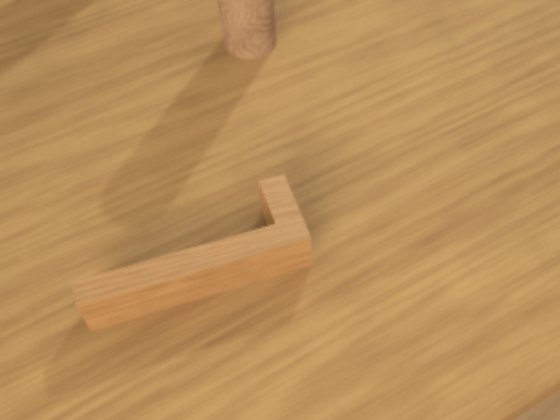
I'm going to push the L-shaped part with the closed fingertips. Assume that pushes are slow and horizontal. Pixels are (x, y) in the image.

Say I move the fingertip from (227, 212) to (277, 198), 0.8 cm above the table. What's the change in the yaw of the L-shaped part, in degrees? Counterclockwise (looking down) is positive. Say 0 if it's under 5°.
-12
